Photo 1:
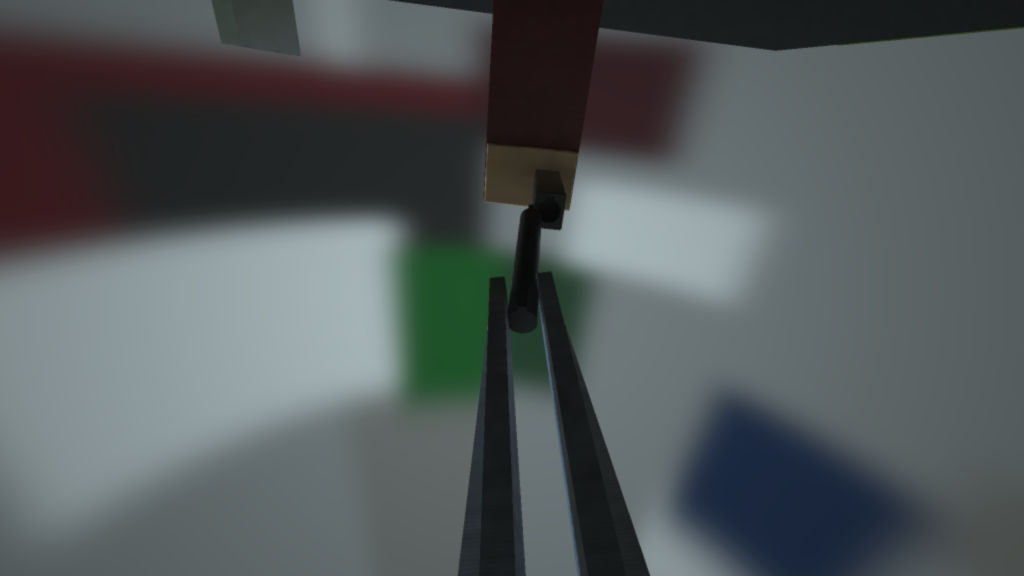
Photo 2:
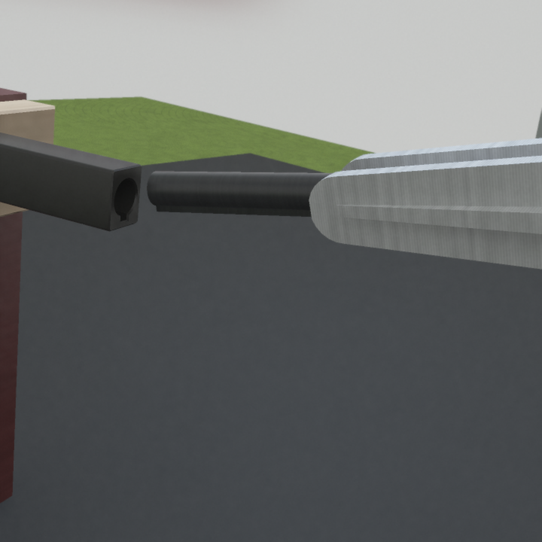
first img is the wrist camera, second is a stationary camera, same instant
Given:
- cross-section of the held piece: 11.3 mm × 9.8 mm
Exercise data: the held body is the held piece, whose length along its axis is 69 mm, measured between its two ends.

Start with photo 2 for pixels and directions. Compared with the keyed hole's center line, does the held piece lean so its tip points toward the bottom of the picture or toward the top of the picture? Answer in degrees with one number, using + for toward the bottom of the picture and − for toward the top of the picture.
10

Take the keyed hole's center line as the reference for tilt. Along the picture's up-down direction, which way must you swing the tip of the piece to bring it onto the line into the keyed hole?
Upward

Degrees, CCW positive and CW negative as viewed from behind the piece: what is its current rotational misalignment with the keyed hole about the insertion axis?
4°

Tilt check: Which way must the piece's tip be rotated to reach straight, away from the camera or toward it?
The tip must be rotated 2° toward the camera.

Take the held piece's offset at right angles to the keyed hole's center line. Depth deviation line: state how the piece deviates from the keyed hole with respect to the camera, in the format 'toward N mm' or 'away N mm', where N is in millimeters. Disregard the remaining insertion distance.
away 7 mm

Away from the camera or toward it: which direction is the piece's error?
Away from the camera.

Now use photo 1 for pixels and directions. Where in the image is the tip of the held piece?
(530, 217)

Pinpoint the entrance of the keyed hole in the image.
(548, 211)

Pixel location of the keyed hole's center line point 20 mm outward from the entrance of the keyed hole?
(550, 225)

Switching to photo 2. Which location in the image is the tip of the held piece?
(156, 188)

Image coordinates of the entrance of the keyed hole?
(126, 197)

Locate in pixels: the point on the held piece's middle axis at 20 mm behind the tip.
(218, 189)

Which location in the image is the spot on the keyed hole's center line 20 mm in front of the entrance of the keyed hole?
(187, 212)

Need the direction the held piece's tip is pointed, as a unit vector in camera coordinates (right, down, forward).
[-0.90, -0.06, 0.43]

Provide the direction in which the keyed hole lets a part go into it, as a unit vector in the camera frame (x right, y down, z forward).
[-0.89, -0.24, 0.39]

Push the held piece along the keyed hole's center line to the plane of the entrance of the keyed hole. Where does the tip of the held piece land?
(142, 185)

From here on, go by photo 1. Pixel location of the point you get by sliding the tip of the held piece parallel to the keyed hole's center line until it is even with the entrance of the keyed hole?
(530, 214)

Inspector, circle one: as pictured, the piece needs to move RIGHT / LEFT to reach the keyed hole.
Right

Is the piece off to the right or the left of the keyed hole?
It's off to the left.
